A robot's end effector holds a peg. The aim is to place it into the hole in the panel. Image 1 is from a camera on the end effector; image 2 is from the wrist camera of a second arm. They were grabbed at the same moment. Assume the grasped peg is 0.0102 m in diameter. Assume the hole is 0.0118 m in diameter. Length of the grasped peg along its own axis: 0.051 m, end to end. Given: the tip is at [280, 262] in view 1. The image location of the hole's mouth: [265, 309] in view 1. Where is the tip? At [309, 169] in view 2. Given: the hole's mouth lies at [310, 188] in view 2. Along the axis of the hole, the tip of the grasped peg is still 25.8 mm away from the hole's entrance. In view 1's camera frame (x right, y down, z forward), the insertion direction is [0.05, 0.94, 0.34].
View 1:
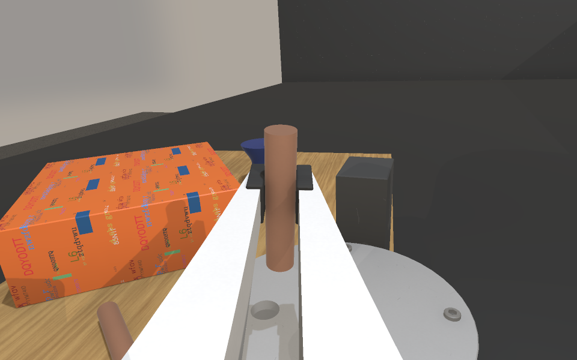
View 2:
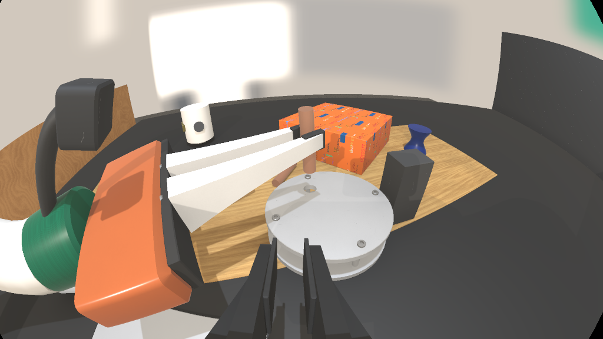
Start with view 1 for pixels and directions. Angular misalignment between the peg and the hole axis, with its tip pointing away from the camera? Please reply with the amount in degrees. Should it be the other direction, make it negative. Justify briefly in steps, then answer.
If it were straight, the peg would be seen about 58° from end-on
It's seen about 51° from end-on
Its upper end leans 58 - 51 = 7° toward the camera, so its tip points away from the camera
Final answer: 7
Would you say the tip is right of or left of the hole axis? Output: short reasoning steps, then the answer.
Tip at [280, 262], hole at [265, 309]
Gap along the axis ≈ 25.8 mm
Pushed straight in, it lands at [283, 319]
Its miss has a component of 18.0 px right
Scale that way ≈ 2.51 px/mm
Offset = 18.0 / 2.51 = 7.2 mm
Final answer: Right
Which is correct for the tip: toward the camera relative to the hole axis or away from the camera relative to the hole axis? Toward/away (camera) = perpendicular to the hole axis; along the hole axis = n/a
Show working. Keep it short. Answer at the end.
View 1: tip at [280, 262], hole at [265, 309]
View 2: tip at [309, 169], hole at [310, 188]
Let g be the gap along the axis, d the offset away from view 1's camera, and s the offset to the right in view 1
s ≈ 7.2 mm
In view 1 it looks 15.7 mm out along the axis: 0.78 g + 0.63 d - 0.02 s = 15.7
In view 2 it looks -0.5 mm across the axis (right is positive): 0.76 d + 0.65 s = -0.5
Solving: g = 25.8 mm, d = -6.8 mm
Final answer: Toward
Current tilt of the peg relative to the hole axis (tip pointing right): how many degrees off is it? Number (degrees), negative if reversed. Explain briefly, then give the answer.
Tip at [280, 262]
50 mm back along its center line: [280, 133]
If it were straight, that would be at [270, 128]
The difference has a component of 8.7 px right
At about 3.18 px/mm, that's 8.7 / 3.18 = 2.7 mm
Its upper end leans asin(2.7 / 50) = 3° that way, so its tip points left
Final answer: -3
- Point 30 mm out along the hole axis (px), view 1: [259, 245]
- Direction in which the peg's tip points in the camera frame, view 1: [-0.02, 0.89, 0.45]
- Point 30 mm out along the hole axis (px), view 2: [310, 159]
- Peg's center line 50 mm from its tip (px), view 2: [305, 110]
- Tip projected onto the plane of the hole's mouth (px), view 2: [309, 195]
